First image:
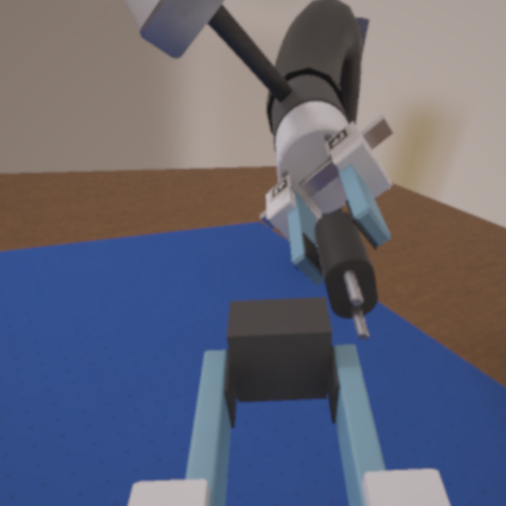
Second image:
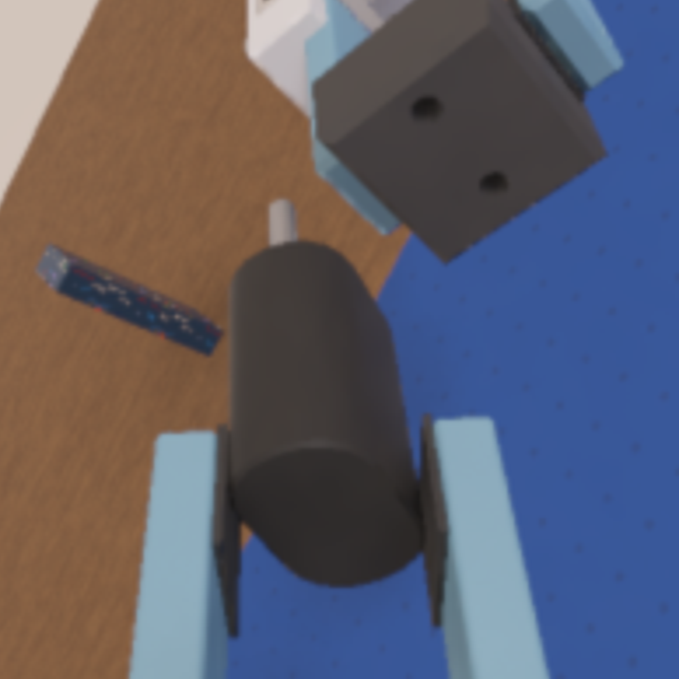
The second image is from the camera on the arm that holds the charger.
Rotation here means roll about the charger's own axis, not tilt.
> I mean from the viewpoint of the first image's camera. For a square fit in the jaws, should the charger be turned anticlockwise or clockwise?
Anticlockwise
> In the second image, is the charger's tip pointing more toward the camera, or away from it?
Away
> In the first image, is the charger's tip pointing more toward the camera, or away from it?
Toward
